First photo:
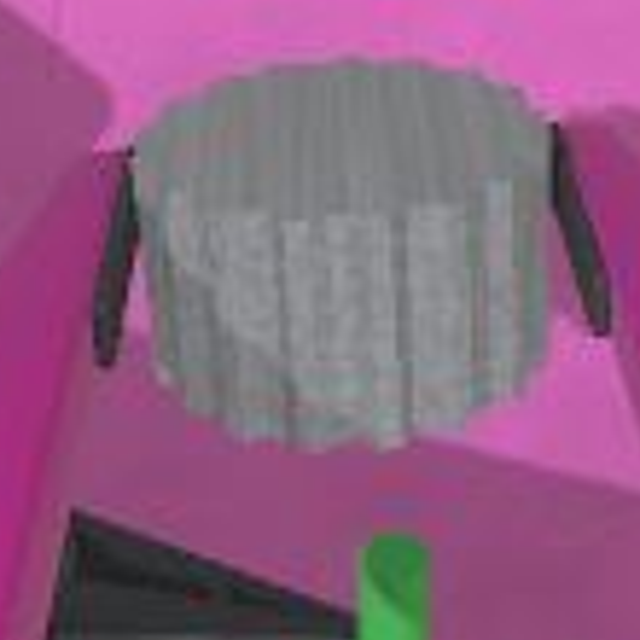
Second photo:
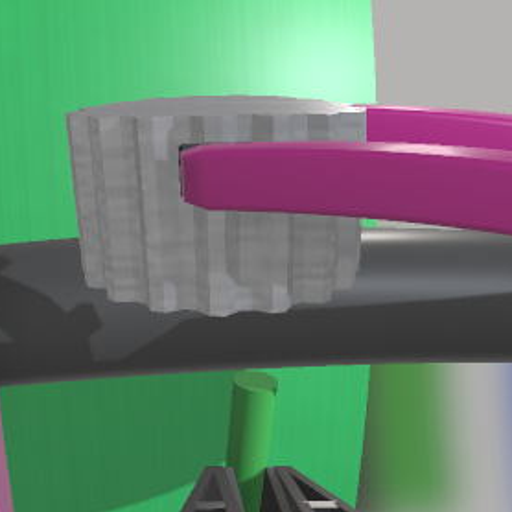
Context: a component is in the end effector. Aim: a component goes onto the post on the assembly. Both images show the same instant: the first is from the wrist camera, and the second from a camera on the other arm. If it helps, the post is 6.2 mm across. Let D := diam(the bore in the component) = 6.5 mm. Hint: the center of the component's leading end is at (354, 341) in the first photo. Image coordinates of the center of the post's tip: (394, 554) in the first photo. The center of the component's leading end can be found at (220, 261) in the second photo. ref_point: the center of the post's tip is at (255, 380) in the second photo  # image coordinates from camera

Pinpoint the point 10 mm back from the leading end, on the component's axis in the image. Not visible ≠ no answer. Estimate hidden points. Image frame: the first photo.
(348, 234)

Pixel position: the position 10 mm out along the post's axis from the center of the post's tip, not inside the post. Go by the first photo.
(395, 461)

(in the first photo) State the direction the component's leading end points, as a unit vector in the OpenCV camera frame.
[0.02, 0.91, 0.41]

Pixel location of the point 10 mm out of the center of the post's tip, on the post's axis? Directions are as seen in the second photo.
(262, 312)

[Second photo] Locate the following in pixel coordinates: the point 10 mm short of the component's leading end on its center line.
(218, 181)

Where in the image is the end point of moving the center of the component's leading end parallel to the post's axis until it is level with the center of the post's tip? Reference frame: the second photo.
(212, 390)

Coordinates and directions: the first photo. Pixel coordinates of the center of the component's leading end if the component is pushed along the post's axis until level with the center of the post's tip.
(355, 507)

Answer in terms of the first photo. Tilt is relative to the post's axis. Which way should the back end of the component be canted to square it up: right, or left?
It should be canted right.

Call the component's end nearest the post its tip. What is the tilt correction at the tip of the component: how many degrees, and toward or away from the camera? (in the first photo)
4° away from the camera

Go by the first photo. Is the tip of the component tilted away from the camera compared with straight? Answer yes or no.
no

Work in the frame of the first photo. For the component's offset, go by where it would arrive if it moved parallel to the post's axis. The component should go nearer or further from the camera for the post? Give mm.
Nearer, 6.3 mm.

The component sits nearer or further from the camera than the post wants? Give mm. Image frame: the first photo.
Further, 6.3 mm.

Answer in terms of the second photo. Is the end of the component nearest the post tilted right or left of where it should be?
right

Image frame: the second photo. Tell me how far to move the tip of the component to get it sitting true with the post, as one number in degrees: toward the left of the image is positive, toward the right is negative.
4°

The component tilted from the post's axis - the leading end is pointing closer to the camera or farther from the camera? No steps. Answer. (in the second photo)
Farther

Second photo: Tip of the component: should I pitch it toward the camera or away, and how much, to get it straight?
Toward, 3°
